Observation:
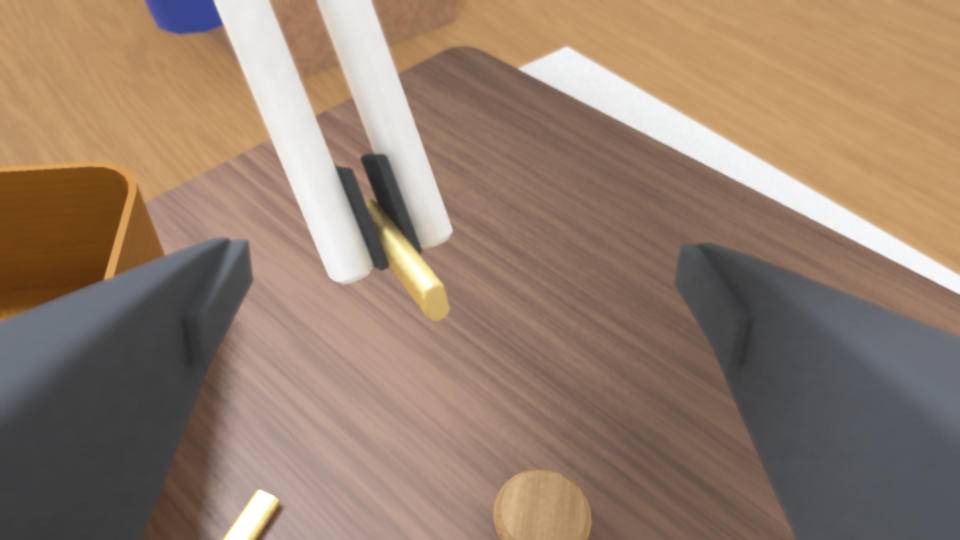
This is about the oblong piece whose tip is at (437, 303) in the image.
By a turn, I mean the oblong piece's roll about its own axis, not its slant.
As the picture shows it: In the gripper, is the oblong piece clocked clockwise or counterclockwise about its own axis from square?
Counterclockwise
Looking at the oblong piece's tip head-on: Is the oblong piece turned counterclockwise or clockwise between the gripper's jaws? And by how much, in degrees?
Counterclockwise, 4°
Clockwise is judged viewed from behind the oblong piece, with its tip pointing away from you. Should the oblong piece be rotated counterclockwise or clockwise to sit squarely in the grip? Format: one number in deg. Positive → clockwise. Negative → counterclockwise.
-4
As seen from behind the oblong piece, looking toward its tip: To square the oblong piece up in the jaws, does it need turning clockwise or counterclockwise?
Counterclockwise
